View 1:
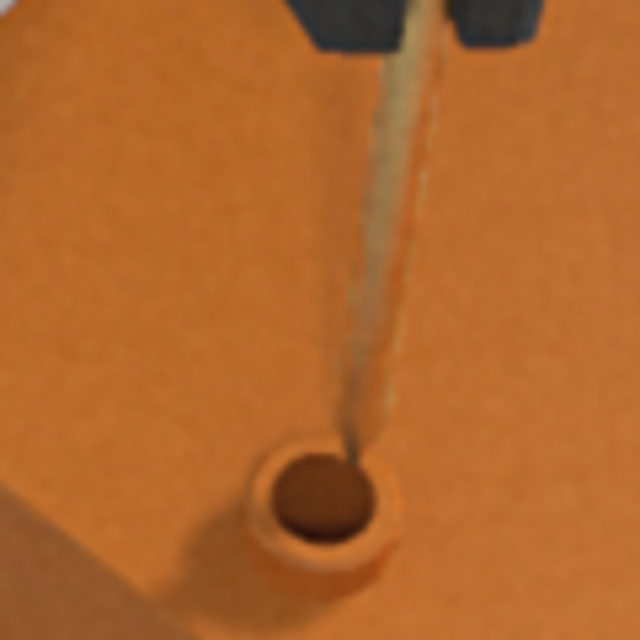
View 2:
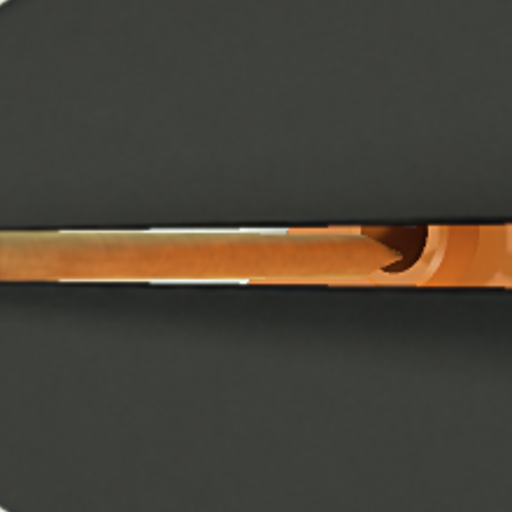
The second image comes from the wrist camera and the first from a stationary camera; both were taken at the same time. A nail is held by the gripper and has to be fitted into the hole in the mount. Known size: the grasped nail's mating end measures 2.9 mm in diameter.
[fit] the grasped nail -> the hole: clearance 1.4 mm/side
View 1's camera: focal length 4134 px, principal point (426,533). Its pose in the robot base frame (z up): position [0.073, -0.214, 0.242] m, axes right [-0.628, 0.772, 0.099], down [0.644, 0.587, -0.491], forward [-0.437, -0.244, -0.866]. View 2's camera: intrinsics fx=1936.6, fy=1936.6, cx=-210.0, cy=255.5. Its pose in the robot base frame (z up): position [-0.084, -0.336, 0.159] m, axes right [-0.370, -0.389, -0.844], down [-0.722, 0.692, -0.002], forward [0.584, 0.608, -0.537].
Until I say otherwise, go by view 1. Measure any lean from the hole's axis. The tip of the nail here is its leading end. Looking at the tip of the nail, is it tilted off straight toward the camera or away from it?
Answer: Toward
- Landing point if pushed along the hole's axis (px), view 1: (351,473)
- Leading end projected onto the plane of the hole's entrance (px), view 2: (410,256)
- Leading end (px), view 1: (353,462)
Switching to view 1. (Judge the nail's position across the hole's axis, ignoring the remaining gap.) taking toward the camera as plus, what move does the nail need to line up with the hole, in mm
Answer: +1.8 mm
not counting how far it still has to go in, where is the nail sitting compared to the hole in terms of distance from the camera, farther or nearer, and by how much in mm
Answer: farther, 1.8 mm
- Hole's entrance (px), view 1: (323,499)
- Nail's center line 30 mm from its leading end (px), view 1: (404,112)
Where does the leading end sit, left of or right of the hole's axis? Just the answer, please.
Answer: Right
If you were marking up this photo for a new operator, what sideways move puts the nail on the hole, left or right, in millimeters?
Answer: Left, 1.3 mm
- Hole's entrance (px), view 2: (393,231)
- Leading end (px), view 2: (399,256)
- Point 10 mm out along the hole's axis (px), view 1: (338,401)
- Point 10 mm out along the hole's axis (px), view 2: (291,230)
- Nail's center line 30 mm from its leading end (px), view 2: (77,256)
